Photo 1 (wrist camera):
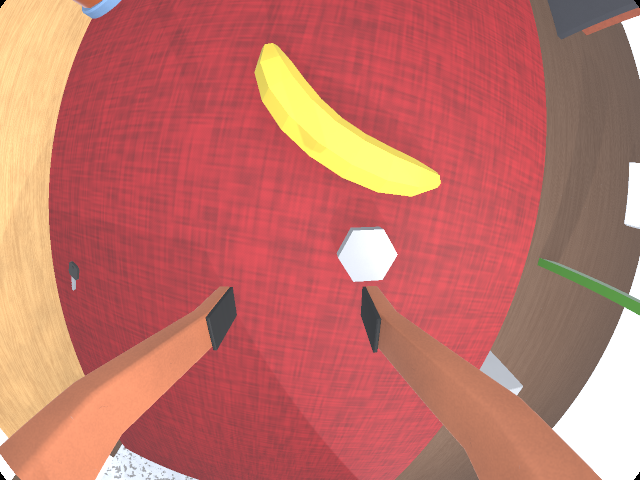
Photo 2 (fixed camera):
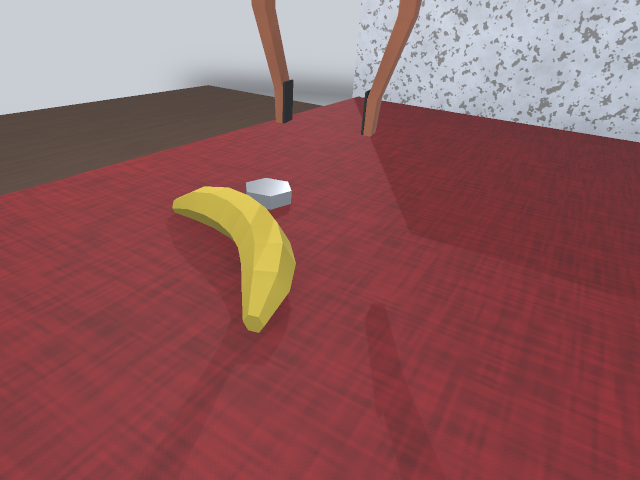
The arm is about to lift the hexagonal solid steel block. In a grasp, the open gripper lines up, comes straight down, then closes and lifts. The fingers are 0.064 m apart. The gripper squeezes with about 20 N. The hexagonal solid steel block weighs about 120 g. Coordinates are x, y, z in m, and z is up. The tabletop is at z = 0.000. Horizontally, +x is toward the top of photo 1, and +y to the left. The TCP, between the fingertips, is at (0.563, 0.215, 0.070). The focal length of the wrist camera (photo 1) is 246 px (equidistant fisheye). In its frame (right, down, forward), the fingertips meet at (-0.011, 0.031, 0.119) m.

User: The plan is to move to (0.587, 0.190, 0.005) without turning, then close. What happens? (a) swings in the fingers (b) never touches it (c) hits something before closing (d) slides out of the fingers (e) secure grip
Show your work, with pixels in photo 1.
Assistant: Open fingertips: (293, 230) and (380, 229)
Their height above the table: 0.005 m
Way in: a finger hits the hexagonal solid steel block at (383, 241).
Answer: c
